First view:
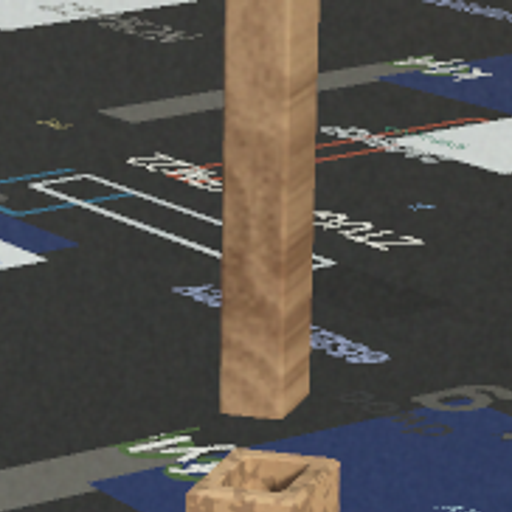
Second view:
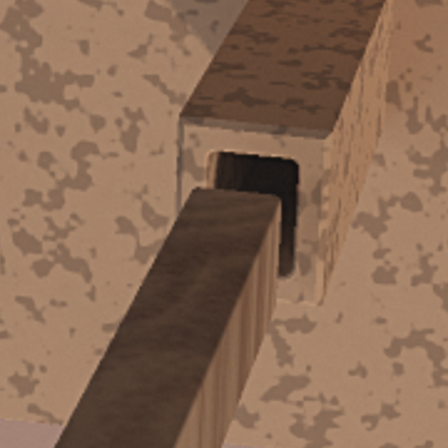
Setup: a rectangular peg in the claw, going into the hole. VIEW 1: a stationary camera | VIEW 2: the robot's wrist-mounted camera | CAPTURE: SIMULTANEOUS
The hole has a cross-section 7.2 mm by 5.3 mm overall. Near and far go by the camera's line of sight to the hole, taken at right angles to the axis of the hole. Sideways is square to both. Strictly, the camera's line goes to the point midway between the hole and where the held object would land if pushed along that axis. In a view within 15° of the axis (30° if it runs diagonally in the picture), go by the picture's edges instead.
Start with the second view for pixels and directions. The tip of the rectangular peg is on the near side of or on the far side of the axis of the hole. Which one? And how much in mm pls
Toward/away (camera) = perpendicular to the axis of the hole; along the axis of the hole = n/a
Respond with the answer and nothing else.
0 mm
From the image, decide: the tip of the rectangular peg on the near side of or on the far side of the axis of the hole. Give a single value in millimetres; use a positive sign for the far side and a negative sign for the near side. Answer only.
0
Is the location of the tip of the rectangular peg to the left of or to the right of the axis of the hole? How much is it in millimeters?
0 mm
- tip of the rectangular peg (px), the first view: (264, 402)
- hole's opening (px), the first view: (263, 473)
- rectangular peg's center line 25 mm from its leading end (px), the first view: (270, 78)
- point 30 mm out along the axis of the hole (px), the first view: (270, 88)
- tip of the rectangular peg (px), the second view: (233, 250)
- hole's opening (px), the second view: (250, 214)
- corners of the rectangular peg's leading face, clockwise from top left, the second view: (190, 186), (282, 195), (275, 314), (186, 304)
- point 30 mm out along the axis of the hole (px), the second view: (146, 441)
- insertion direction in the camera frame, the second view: [0.07, -0.42, 0.91]
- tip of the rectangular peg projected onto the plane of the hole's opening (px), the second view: (250, 214)
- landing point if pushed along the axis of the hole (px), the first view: (263, 473)
